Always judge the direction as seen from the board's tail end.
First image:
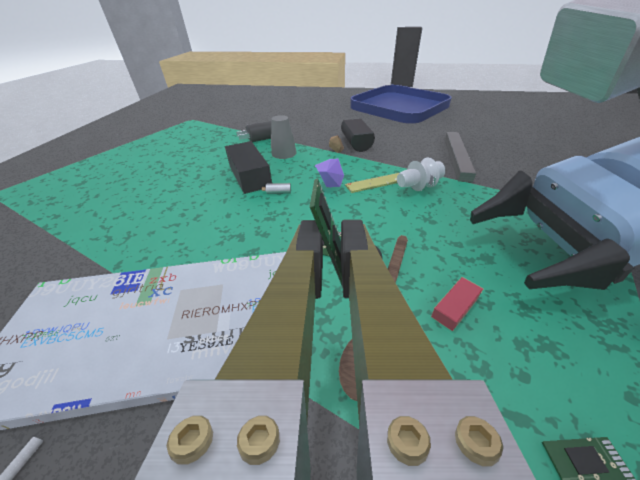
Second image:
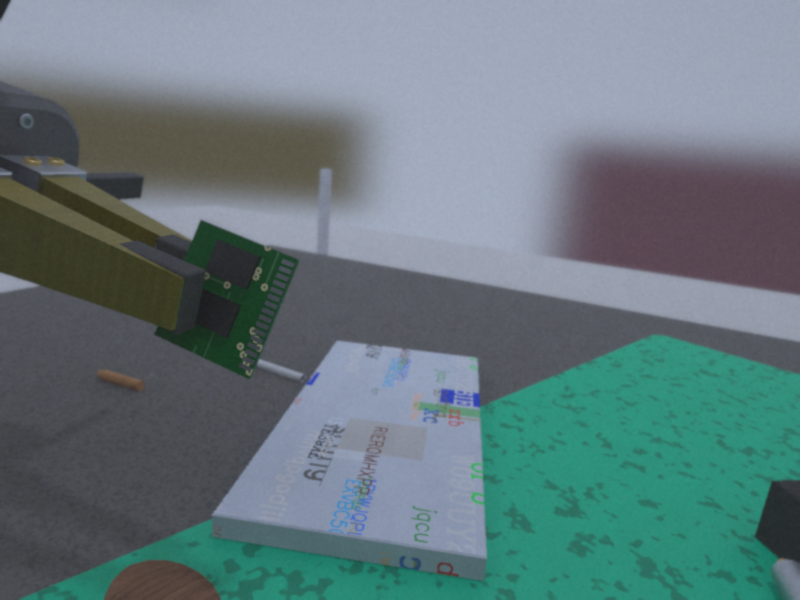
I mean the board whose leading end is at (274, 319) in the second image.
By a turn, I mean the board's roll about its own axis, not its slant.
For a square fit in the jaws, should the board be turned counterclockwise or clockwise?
clockwise
